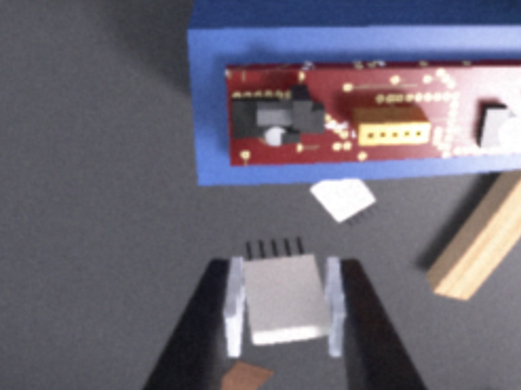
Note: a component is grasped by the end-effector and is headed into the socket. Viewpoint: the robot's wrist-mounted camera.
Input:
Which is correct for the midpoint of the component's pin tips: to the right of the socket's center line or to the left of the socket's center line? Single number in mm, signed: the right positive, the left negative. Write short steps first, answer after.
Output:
Leading end at (273, 240), socket at (395, 134)
Gap along the axis ≈ 9.9 mm
Pushed straight in, it lands at (270, 210)
Its miss has a component of 140.0 px to the left
Scale that way ≈ 4.79 px/mm
Offset = 140.0 / 4.79 = 29.2 mm
So: -29.2
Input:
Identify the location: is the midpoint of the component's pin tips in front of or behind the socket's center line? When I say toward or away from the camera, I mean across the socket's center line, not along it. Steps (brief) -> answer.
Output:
Leading end at (273, 240), socket at (395, 134)
Gap along the axis ≈ 9.9 mm
Pushed straight in, it lands at (270, 210)
Its miss has a component of 43.3 px away from the viewer
Scale that way ≈ 3.85 px/mm
Offset = 43.3 / 3.85 = 11.2 mm
So: Behind
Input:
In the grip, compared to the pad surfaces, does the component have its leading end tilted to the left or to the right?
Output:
Left
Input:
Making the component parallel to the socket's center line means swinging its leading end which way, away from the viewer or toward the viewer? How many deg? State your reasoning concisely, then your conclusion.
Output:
Leading end at (273, 240)
20 mm back along its center line: (289, 319)
If it were straight, that would be at (279, 314)
The difference has a component of 7.1 px away from the viewer
At about 3.68 px/mm, that's 7.1 / 3.68 = 1.9 mm
Its back end leans asin(1.9 / 20) = 5° that way, so its leading end points toward the viewer
So: Away, 5°
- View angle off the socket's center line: 34°
